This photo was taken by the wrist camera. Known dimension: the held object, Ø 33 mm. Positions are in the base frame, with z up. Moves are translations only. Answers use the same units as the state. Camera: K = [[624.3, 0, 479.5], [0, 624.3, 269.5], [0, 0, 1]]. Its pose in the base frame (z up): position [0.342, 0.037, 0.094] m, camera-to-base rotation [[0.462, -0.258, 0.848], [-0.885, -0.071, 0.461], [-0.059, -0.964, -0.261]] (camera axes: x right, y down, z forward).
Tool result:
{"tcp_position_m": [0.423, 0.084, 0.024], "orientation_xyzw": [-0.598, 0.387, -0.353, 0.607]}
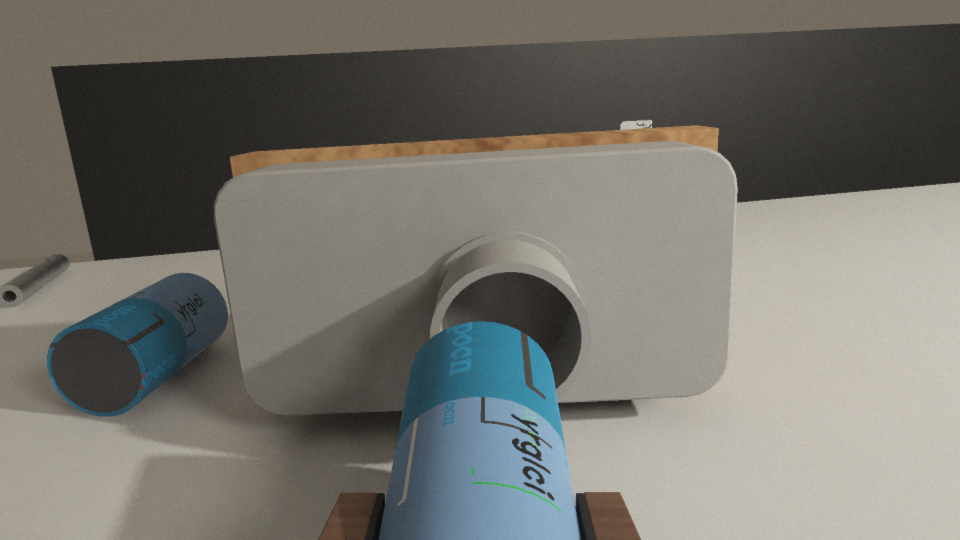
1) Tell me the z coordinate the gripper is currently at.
0.024 m
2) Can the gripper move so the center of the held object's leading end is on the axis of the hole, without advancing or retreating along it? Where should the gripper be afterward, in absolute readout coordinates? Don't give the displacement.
[0.426, 0.078, 0.032]
